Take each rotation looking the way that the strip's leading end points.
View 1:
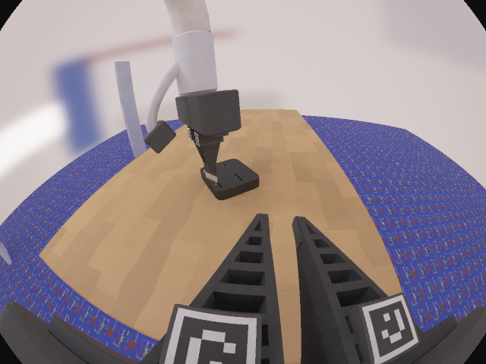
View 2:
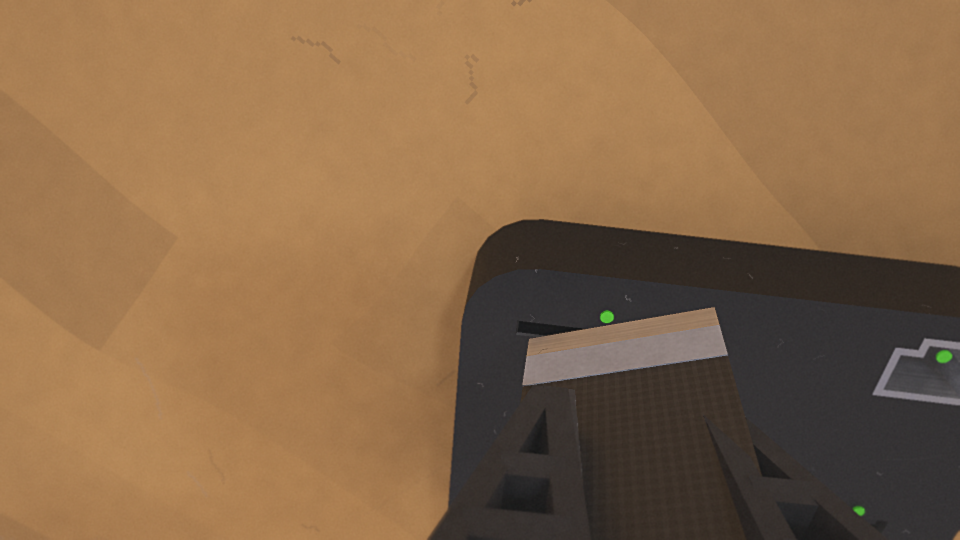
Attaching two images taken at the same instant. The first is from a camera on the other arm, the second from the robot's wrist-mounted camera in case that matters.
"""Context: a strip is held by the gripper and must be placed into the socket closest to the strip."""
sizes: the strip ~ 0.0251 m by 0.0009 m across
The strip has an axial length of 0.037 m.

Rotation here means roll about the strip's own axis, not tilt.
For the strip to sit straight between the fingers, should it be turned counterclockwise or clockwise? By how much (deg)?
22° clockwise
